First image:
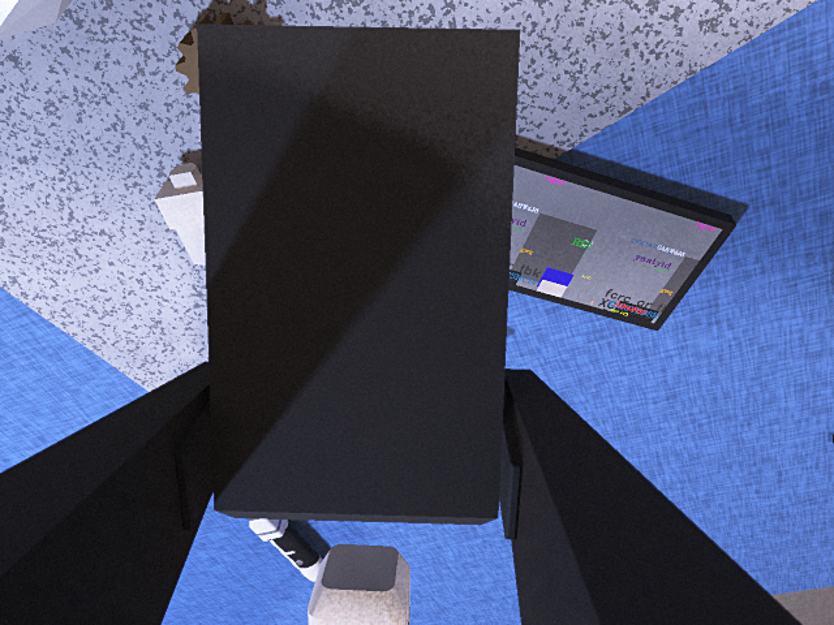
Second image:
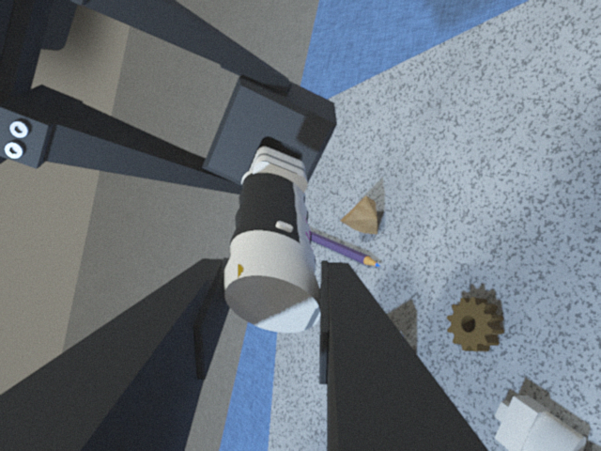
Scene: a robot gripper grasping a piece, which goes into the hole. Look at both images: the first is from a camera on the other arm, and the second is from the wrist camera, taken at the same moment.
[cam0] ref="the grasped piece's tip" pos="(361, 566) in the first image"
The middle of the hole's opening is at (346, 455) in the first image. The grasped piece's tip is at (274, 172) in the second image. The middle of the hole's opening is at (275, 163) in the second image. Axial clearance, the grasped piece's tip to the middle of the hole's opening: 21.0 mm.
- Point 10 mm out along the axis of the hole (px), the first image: (346, 509)
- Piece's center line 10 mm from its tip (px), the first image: (361, 613)
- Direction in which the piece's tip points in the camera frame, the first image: [0.02, -0.96, -0.28]
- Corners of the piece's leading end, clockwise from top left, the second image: (264, 149), (298, 163), (284, 195), (250, 182)
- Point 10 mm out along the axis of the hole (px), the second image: (273, 170)
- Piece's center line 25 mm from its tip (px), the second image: (274, 198)
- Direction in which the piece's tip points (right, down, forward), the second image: [-0.05, -0.40, 0.91]
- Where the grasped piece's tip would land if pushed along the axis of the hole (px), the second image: (279, 158)
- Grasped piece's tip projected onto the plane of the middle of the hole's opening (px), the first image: (361, 454)
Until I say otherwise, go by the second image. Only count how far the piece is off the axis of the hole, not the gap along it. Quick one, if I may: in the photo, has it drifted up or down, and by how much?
Up, 2.1 mm
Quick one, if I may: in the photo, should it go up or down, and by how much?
Down, 2.1 mm
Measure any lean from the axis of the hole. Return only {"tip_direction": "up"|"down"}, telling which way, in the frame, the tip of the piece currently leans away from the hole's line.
{"tip_direction": "up"}
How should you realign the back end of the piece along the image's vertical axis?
Tilt it up
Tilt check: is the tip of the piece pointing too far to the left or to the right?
left
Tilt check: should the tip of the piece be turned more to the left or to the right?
right
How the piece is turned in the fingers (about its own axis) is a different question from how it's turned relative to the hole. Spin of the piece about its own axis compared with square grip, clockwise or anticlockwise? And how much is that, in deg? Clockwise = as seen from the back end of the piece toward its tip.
23° clockwise
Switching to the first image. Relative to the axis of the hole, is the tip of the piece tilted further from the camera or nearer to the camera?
Nearer
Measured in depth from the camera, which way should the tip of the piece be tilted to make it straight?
Away from the camera
